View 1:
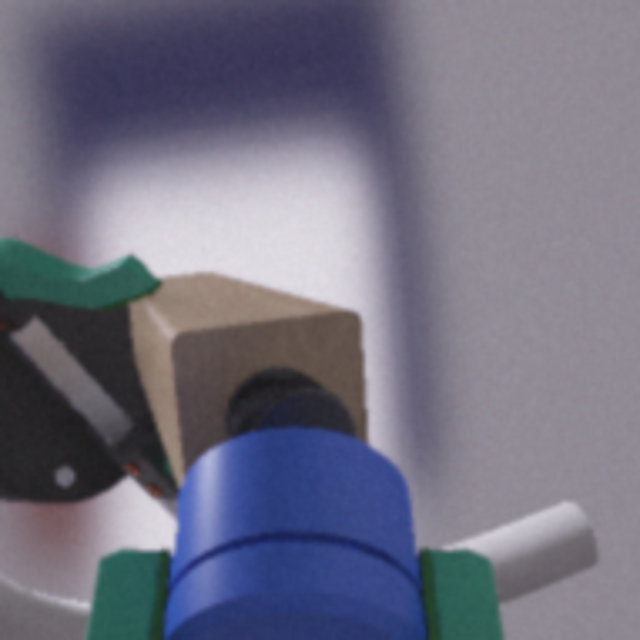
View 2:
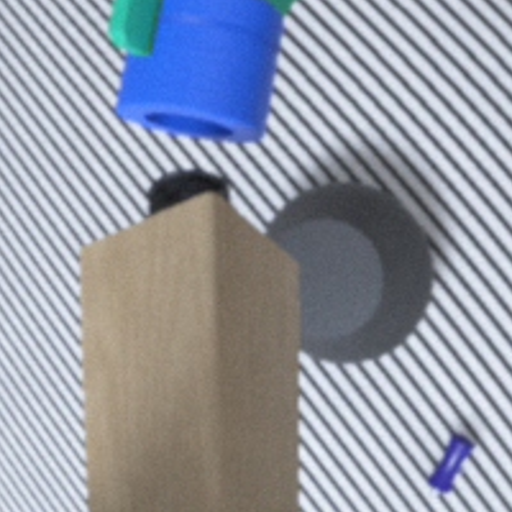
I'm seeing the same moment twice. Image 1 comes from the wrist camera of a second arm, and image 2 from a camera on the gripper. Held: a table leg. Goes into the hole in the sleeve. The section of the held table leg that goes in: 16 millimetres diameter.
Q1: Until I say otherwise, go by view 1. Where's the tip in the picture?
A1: (305, 445)
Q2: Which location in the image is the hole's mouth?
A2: (294, 506)
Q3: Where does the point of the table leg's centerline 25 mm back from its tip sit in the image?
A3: (257, 398)
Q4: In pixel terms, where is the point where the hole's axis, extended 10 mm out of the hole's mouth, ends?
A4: (294, 449)
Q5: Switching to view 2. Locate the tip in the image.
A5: (189, 192)
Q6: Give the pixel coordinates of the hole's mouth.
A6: (189, 125)
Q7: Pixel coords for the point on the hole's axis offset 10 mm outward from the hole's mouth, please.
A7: (179, 176)
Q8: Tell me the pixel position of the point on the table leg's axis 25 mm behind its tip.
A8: (191, 311)
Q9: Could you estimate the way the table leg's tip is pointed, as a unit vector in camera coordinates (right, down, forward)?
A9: [-0.01, -0.89, 0.46]
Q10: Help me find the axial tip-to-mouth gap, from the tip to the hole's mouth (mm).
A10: 12.5 mm
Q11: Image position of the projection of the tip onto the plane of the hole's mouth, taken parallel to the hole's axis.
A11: (201, 127)
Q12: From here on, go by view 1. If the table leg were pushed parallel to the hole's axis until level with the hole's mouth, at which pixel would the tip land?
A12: (306, 516)
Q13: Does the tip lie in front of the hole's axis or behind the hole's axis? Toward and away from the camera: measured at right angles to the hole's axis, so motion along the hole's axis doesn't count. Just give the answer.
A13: Behind
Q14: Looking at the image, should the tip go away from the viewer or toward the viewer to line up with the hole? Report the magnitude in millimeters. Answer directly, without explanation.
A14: Toward, 1.9 mm
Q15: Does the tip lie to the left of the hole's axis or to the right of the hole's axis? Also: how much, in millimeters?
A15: Right, 1.4 mm
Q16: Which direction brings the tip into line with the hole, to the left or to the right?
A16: Left
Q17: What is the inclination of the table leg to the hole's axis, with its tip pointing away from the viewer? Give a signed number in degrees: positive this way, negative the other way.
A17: -27.9
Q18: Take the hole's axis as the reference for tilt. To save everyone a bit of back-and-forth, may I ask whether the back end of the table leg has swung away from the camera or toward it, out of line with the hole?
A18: Away
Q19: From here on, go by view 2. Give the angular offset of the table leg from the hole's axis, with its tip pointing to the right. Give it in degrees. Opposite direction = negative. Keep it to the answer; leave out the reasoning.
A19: -9.3
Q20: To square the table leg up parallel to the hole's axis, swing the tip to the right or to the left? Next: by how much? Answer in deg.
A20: Right, 9.3°
